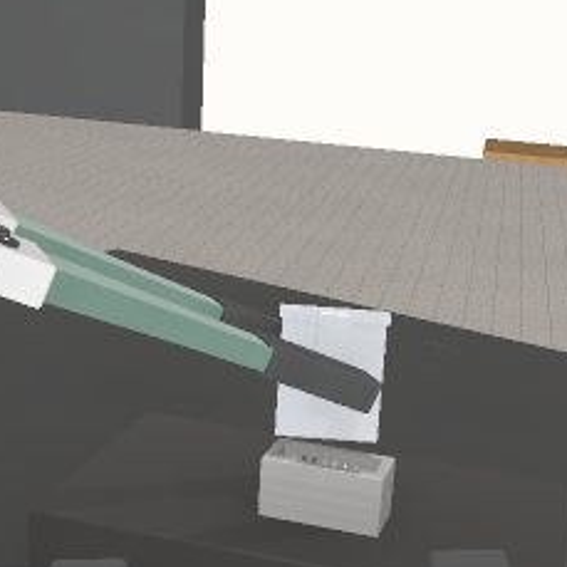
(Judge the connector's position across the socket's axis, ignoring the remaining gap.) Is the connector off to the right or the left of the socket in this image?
The left
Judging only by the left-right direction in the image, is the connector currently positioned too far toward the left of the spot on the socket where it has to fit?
Yes
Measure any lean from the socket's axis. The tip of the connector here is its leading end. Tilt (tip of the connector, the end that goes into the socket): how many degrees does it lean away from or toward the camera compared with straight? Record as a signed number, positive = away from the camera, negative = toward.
-8.7°
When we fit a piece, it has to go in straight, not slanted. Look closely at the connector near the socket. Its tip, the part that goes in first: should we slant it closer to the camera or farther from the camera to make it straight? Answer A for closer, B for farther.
B
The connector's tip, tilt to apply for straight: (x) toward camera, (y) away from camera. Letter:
y
